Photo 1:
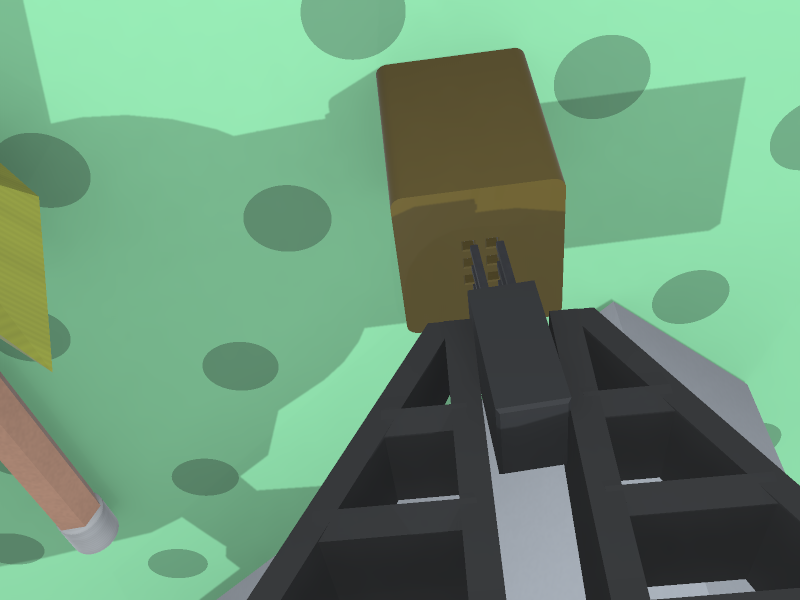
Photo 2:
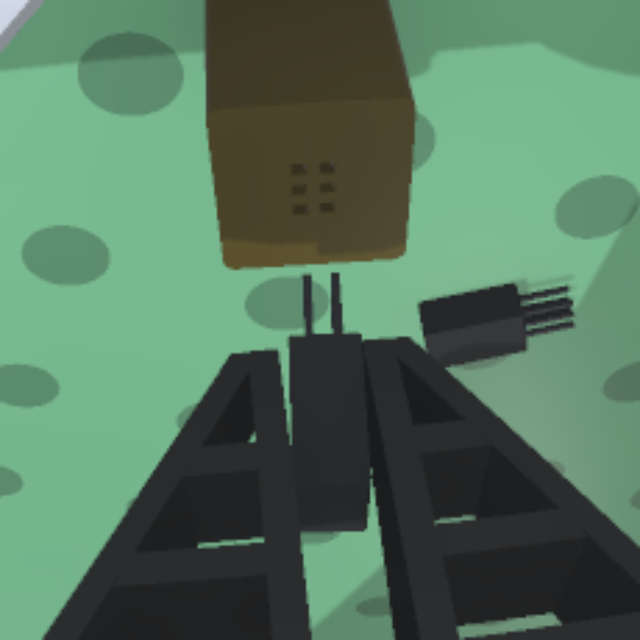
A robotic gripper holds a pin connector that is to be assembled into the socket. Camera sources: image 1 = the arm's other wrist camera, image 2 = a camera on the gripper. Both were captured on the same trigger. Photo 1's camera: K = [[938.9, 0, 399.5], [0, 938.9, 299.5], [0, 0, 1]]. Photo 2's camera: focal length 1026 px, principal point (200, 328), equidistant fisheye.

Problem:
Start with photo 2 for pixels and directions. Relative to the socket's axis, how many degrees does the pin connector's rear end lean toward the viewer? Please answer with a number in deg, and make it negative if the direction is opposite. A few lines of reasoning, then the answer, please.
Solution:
If it were straight, the pin connector would be seen about 50° from end-on
It's seen about 53° from end-on
Its rear end leans 53 - 50 = 3° away from the viewer, so its tip points toward the viewer
Answer: -3
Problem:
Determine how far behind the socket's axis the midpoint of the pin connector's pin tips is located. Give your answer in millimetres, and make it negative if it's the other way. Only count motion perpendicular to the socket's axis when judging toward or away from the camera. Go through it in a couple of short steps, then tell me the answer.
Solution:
Photo 2: tip at (321, 293), socket at (313, 189)
Photo 1: tip at (488, 265), socket at (481, 261)
Let g be the gap along the axis, d the offset away from photo 2's camera, and s the offset to the right in photo 2
s ≈ -0.3 mm
In photo 2 it looks 9.4 mm out along the axis: 0.7 g + 0.71 d = 9.4
In photo 1 it looks 0.5 mm out along the axis: 0.7 g - 0.71 d - 0.03 s = 0.5
Solving: g = 7.1 mm, d = 6.3 mm
Answer: 6.3
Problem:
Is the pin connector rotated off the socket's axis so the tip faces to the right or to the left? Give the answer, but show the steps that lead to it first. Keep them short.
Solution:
Tip at (321, 293)
20 mm back along its center line: (330, 491)
If it were straight, that would be at (339, 485)
The difference has a component of 9.5 px to the left
At about 12.45 px/mm, that's 9.5 / 12.45 = 0.8 mm
Its rear end leans asin(0.8 / 20) = 2° that way, so its tip points to the right
Answer: right
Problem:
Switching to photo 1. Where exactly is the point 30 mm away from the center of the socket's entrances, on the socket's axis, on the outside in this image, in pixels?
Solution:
(528, 500)
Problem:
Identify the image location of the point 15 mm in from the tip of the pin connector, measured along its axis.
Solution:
(518, 377)
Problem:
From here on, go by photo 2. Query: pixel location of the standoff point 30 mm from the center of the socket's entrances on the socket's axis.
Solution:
(342, 478)
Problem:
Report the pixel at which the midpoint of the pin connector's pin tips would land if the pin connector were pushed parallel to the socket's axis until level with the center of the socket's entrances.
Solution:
(315, 236)
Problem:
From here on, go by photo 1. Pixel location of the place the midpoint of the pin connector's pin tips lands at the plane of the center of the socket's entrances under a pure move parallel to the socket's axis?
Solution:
(478, 218)
